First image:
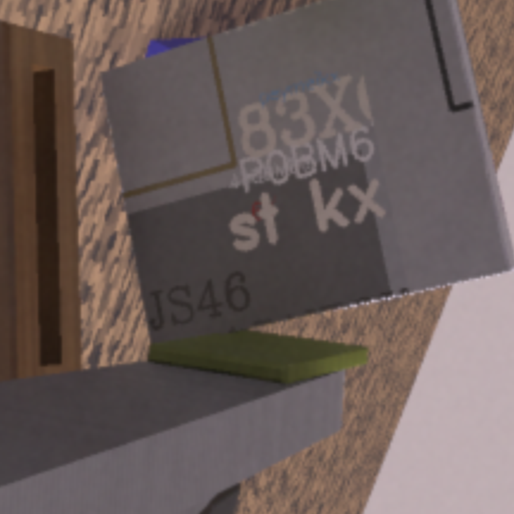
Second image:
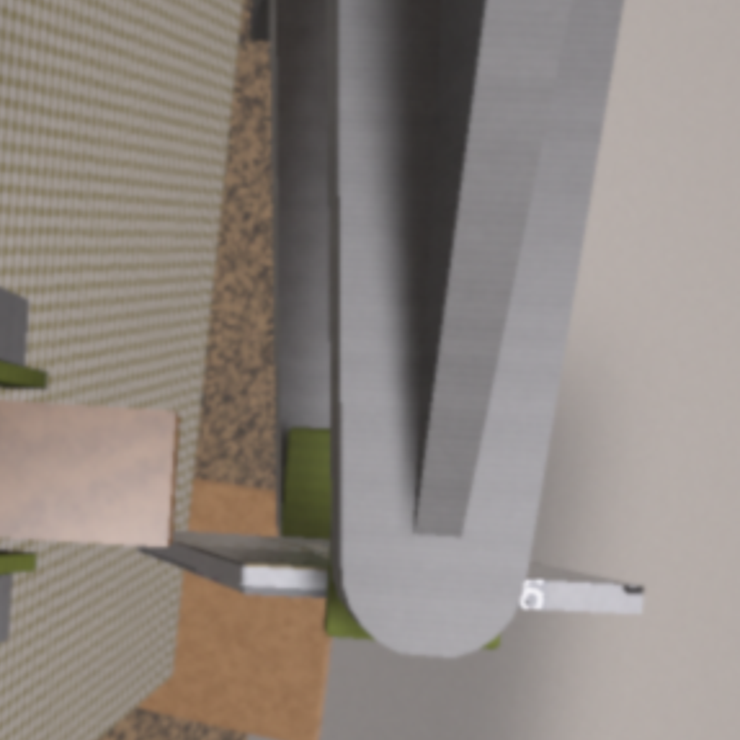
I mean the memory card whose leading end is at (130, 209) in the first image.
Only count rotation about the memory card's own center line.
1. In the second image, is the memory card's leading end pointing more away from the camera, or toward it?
Toward
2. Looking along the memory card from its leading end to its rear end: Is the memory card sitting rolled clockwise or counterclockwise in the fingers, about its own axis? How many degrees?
0 deg
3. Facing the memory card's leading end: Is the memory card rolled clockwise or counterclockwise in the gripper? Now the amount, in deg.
0 deg
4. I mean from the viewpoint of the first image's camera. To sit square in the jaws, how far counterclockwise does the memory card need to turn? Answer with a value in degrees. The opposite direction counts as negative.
0
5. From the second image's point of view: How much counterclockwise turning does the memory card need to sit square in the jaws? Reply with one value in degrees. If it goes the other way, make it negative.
0
